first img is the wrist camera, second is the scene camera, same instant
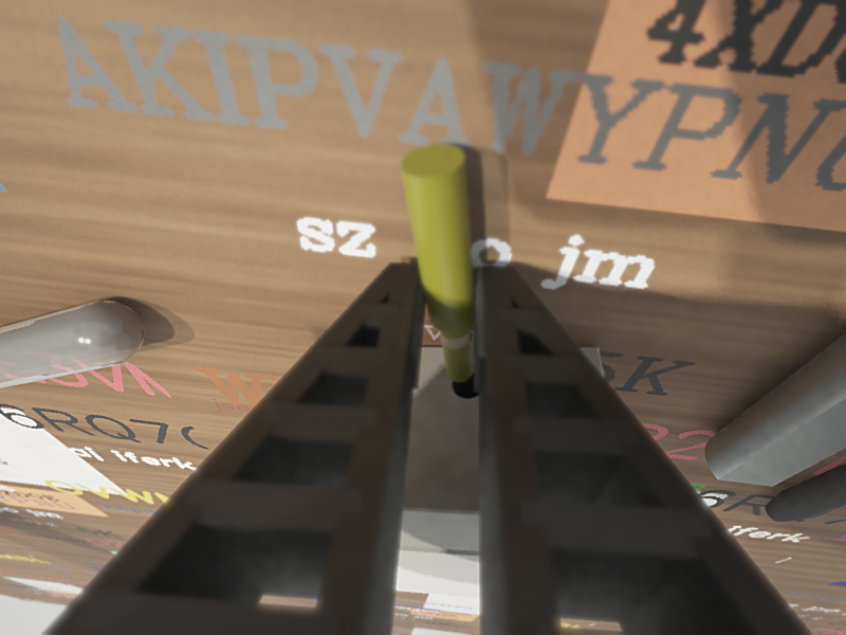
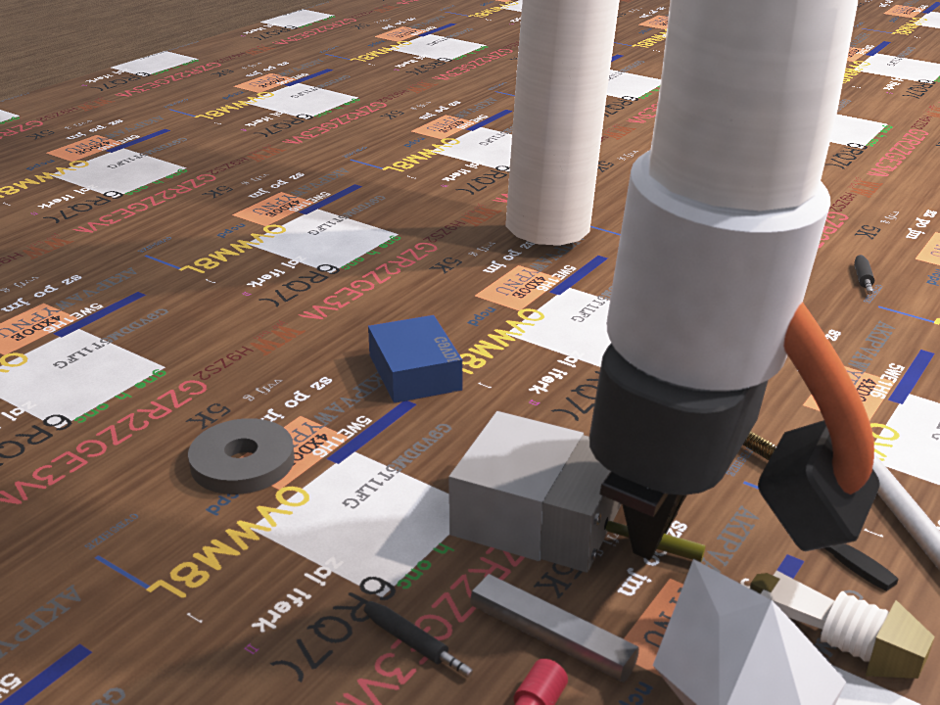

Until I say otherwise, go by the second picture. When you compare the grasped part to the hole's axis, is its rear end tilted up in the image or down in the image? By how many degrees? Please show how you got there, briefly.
Leading end at [607, 525]
30 mm back along its center line: [676, 546]
If it were straight, that would be at [676, 544]
The difference has a component of 1.1 px down in the image
At about 2.44 px/mm, that's 1.1 / 2.44 = 0.5 mm
Its rear end leans asin(0.5 / 30) = 1° that way, so its leading end points up in the image
=> Down, 1°
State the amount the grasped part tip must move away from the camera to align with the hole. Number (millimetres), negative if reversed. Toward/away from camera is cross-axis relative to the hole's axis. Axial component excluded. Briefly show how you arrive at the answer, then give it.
The second picture: leading end at [607, 525], hole at [606, 523]
The first picture: leading end at [460, 373], hole at [467, 384]
Let g be the gap along the axis, d the offset away from the second picture's camera, and s the offset downward in the second picture
s ≈ 0.8 mm
In the second picture it looks 0.7 mm out along the axis: 0.98 g + 0.19 d = 0.7
In the first picture it looks -1.2 mm across the axis (right is positive): -0.67 d + 0.74 s = -1.2
Solving: g = 0.2 mm, d = 2.7 mm
=> -2.7
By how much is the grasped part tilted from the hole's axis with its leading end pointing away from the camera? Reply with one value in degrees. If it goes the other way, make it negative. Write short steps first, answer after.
If it were straight, the grasped part would be seen about 79° from end-on
It's seen about 81° from end-on
Its rear end leans 81 - 79 = 2° farther from the camera, so its leading end points closer to the camera
=> -2
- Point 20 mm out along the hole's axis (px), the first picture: [460, 309]
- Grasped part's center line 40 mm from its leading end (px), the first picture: [433, 169]
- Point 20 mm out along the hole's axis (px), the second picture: [652, 536]
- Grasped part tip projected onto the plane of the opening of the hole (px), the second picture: [606, 525]
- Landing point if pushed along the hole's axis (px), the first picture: [460, 373]
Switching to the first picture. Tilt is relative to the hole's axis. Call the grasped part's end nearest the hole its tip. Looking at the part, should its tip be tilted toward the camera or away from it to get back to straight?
away
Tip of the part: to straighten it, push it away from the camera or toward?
Away
